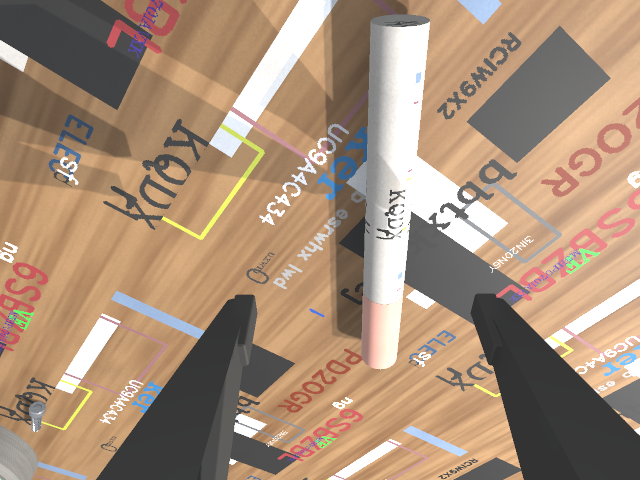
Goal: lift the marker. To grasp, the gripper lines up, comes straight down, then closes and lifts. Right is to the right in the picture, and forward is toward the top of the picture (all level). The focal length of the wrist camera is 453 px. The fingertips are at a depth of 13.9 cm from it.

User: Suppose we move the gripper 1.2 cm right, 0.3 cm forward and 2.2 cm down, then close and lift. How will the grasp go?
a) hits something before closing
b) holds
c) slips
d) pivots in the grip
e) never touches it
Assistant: e

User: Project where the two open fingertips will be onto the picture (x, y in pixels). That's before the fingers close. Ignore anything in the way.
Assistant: (298, 254) and (492, 253)

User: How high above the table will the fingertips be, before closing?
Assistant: 2.2 cm
